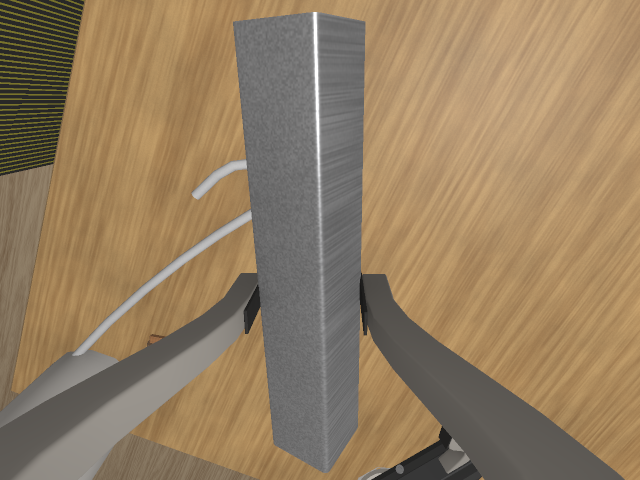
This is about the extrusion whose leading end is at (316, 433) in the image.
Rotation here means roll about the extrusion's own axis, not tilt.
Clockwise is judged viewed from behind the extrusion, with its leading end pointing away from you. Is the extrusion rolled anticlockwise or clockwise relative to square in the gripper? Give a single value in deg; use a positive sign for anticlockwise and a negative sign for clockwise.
-30
